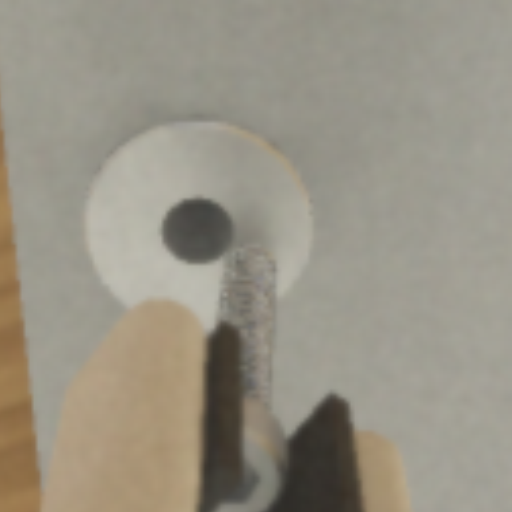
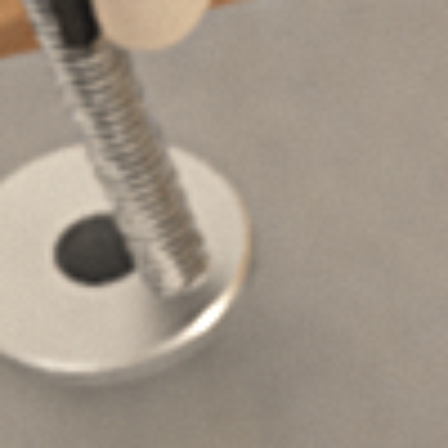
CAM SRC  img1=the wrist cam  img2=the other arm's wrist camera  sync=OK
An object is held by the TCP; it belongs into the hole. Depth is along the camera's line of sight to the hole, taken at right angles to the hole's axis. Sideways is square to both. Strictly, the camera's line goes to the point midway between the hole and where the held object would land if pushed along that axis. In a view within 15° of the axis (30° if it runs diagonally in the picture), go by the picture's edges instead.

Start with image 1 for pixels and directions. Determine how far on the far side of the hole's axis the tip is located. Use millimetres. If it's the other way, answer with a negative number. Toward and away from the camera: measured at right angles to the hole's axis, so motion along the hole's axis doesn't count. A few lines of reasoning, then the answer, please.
Image 1: tip at (251, 269), hole at (197, 231)
Image 2: tip at (176, 269), hole at (101, 249)
Let g be the gap along the axis, d the offset away from image 1's camera, and s the offset to the right in image 1
s ≈ 4.8 mm
In image 1 it looks 3.1 mm out along the axis: 0.41 g + 0.91 d - 0.04 s = 3.1
In image 2 it looks -2.8 mm out along the axis: 0.66 g - 0.75 d - 0.1 s = -2.8
Solving: g = 0.4 mm, d = 3.4 mm
Answer: +3.4

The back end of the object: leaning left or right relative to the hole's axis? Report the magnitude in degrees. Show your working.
Tip at (251, 269)
10 mm back along its center line: (245, 317)
If it were straight, that would be at (252, 321)
The difference has a component of 6.6 px left
At about 12.08 px/mm, that's 6.6 / 12.08 = 0.5 mm
Its back end leans asin(0.5 / 10) = 3° that way, so its tip points right
Answer: 3° left

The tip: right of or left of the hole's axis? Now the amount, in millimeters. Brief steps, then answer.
Tip at (251, 269), hole at (197, 231)
Gap along the axis ≈ 0.3 mm
Pushed straight in, it lands at (250, 267)
Its miss has a component of 53.8 px right
Scale that way ≈ 11.24 px/mm
Offset = 53.8 / 11.24 = 4.8 mm
Answer: 4.8 mm right

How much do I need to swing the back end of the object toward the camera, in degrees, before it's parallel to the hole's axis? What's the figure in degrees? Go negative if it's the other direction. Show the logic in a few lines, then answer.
If it were straight, the object would be seen about 26° from end-on
It's seen about 23° from end-on
Its back end leans 26 - 23 = 3° toward the camera, so its tip points away from the camera
Answer: -3
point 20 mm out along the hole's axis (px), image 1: (191, 339)
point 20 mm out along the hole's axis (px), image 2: (30, 52)
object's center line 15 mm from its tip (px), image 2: (115, 121)
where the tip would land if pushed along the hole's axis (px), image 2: (177, 271)
